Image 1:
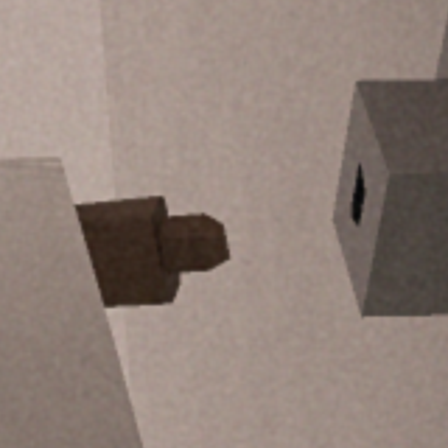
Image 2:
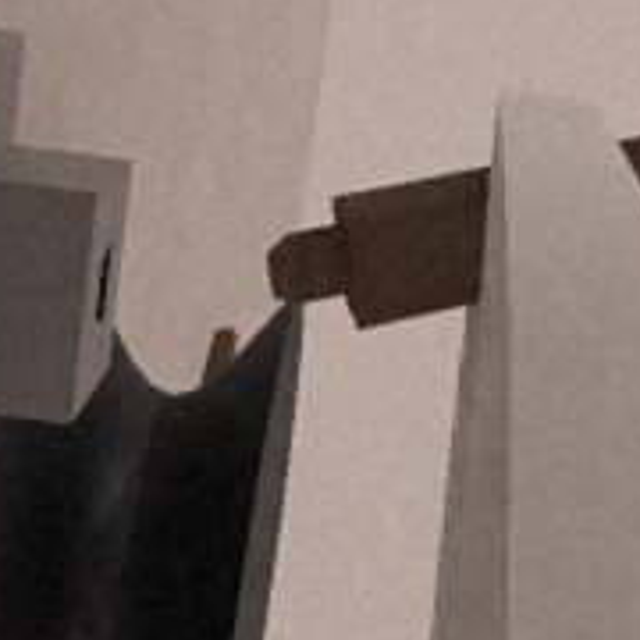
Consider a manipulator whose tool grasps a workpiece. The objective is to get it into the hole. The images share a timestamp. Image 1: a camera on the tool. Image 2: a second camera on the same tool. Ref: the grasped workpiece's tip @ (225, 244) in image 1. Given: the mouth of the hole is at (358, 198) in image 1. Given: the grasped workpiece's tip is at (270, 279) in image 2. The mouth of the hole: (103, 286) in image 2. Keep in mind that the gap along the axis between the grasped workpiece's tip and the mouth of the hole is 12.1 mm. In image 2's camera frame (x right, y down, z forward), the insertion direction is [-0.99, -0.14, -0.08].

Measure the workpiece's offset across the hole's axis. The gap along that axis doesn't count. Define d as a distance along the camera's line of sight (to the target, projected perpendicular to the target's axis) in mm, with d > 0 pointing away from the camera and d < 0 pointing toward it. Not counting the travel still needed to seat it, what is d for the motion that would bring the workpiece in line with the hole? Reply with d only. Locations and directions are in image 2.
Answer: 3
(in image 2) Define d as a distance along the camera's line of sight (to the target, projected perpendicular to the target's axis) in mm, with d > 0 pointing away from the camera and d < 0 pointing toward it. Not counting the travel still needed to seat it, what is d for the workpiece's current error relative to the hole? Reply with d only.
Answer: -3
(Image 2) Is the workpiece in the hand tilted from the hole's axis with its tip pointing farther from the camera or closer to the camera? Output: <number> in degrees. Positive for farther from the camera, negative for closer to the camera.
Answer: -9
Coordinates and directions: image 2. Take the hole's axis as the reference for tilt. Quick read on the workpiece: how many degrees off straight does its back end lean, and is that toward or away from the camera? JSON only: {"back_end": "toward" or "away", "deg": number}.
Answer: {"back_end": "away", "deg": 9}
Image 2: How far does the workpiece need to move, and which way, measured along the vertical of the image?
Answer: 2 mm toward the bottom
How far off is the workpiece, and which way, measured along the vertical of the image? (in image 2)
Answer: 2 mm toward the top
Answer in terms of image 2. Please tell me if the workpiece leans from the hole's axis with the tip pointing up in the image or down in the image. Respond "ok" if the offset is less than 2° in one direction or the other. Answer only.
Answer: down
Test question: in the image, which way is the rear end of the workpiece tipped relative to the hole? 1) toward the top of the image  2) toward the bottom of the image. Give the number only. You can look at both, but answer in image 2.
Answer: 1
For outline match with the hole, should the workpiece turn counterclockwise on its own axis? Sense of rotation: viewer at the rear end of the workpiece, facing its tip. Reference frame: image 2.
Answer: no
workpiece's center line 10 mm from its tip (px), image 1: (118, 253)
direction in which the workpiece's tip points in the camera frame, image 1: [0.93, -0.10, -0.35]
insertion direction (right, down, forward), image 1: [1.00, -0.02, 0.01]
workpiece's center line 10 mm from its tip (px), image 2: (407, 250)
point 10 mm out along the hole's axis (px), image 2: (241, 303)
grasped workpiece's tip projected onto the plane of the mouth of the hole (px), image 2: (99, 257)
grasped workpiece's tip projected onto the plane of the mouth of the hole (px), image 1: (360, 242)
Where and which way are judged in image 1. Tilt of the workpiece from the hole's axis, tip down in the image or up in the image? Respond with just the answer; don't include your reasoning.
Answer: up
